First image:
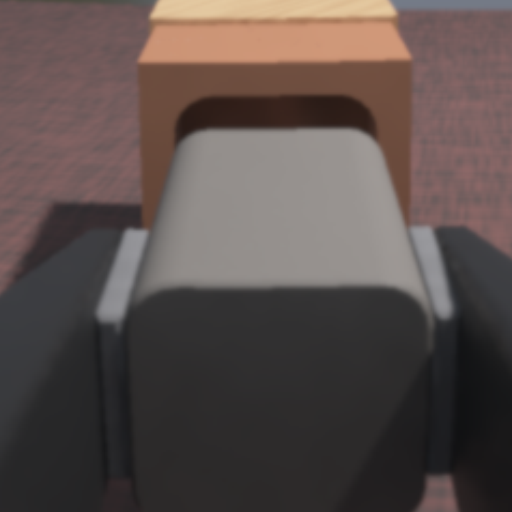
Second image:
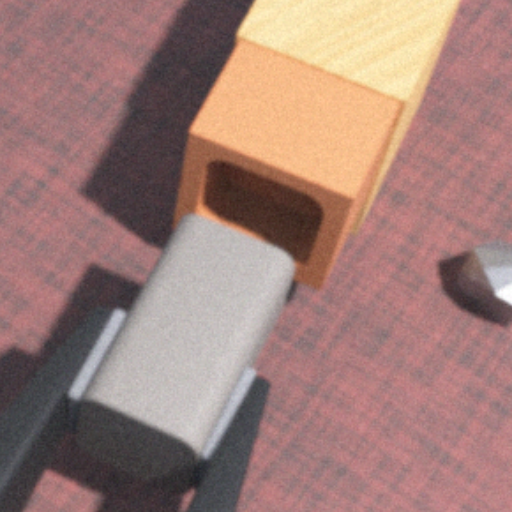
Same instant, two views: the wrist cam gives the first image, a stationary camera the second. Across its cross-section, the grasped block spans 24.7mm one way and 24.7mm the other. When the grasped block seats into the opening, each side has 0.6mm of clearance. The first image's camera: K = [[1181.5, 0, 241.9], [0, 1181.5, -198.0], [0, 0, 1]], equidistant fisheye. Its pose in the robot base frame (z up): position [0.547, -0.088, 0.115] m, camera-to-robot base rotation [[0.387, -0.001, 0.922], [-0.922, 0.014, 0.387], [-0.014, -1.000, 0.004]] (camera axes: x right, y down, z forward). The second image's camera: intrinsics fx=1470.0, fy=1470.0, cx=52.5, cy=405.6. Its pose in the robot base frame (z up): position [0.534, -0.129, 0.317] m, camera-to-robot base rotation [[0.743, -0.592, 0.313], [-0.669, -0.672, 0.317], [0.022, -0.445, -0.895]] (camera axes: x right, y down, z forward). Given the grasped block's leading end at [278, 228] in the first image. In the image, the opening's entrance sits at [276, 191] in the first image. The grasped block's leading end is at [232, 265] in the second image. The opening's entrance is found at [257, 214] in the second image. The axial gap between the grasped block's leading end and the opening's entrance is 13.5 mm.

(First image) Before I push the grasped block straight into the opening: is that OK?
Yes. It's lined up and straight, so slide it straight in.
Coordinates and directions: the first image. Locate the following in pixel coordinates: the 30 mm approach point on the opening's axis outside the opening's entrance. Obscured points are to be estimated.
[278, 281]
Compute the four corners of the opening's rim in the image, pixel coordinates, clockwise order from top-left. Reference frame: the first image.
[172, 95], [377, 93], [375, 280], [177, 283]
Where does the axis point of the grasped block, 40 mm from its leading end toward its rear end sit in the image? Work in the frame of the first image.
[278, 384]
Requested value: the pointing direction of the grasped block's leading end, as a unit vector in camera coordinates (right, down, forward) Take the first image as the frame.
[0.03, 0.01, 1.00]
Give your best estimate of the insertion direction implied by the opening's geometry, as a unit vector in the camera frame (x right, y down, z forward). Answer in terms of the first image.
[0.02, 0.00, 1.00]
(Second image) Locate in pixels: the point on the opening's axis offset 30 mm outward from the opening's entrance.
[198, 328]
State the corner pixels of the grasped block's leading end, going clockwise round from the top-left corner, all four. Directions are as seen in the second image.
[182, 206], [299, 256], [278, 320], [170, 273]
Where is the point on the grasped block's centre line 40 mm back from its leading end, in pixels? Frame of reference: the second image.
[148, 423]
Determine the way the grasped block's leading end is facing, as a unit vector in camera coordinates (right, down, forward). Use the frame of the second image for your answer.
[0.45, -0.79, 0.41]
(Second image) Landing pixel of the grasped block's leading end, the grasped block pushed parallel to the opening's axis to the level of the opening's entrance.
[258, 215]
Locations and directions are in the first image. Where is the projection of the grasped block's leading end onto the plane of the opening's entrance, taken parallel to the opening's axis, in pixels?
[277, 192]
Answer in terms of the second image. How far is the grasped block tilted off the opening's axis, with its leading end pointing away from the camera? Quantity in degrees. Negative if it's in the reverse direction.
0
